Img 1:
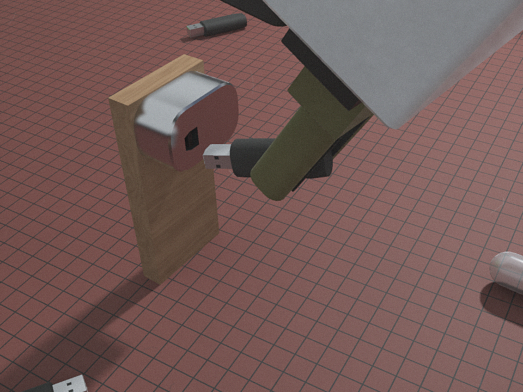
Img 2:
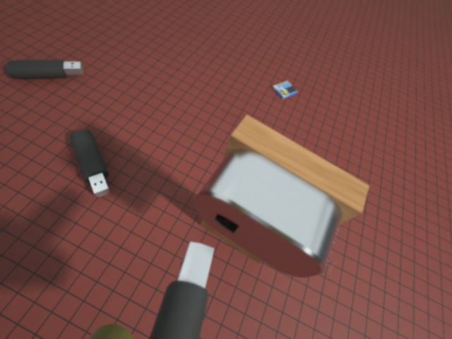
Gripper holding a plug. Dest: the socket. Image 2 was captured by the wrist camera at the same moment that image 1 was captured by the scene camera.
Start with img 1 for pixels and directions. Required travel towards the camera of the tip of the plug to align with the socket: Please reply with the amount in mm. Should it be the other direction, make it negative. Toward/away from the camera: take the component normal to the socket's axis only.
-0.3
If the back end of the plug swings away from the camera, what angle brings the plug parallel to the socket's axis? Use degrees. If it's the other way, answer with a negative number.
-5
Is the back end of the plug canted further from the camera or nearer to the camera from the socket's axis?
Further
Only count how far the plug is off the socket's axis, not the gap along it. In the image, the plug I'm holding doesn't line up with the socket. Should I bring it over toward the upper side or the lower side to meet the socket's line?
upper
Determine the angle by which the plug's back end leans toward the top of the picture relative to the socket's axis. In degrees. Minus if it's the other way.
20
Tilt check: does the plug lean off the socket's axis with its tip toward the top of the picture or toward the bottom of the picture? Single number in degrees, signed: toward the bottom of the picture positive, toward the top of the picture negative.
20
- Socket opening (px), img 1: (191, 140)
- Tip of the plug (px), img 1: (208, 157)
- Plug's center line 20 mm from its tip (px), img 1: (255, 158)
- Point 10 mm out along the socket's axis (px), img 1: (211, 148)
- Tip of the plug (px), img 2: (199, 248)
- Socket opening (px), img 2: (226, 223)
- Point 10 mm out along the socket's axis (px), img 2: (209, 250)
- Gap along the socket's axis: 10.4 mm
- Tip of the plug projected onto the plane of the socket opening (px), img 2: (216, 220)
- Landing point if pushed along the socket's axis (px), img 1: (187, 149)
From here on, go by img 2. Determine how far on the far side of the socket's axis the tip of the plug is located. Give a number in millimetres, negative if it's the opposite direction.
2.8
